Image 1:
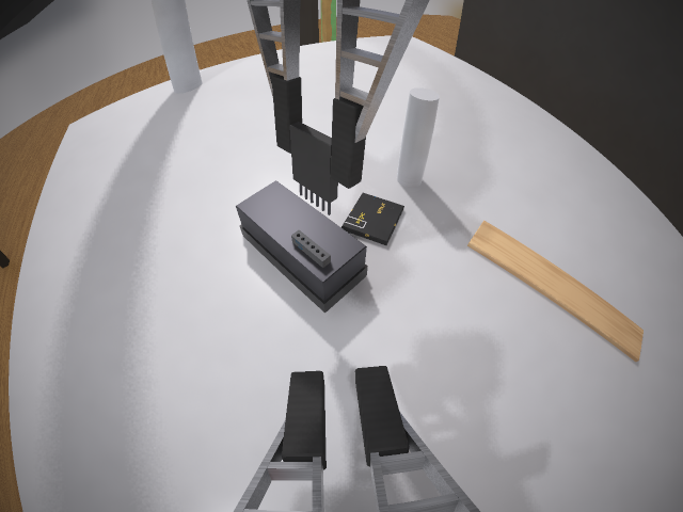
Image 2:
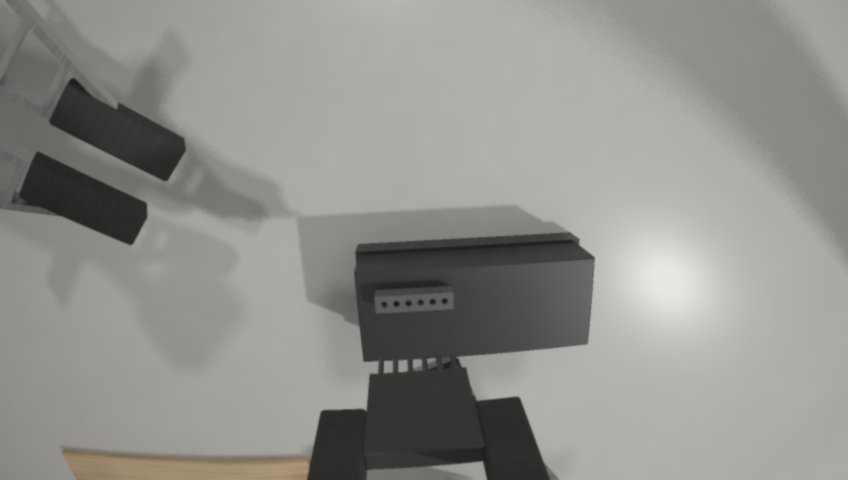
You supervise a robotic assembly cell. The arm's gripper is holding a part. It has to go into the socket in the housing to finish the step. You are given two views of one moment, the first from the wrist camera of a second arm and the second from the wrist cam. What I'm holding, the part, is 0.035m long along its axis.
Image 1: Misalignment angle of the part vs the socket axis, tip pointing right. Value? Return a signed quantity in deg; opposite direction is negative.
-3
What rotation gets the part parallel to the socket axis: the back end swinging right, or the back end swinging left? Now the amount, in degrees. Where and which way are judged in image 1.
3° left
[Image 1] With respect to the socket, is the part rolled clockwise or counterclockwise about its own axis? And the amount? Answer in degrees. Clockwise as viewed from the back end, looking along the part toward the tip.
1° counterclockwise
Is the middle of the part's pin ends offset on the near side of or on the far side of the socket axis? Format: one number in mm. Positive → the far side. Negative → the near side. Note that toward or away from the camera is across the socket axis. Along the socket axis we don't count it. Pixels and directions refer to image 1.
+3
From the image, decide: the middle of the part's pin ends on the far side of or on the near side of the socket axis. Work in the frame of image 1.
far side
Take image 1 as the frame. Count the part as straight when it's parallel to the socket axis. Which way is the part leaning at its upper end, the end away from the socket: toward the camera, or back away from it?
Back away from it
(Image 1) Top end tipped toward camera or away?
away
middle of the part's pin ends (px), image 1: (314, 204)
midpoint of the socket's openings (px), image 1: (310, 244)
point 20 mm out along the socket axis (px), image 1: (307, 216)
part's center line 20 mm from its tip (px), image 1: (314, 165)
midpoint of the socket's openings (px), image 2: (414, 303)
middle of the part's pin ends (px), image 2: (417, 358)
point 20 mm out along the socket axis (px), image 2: (416, 333)
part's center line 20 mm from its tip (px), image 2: (420, 409)
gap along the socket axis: 24 mm
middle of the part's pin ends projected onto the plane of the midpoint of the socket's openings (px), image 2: (414, 318)
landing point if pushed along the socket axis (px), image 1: (317, 239)
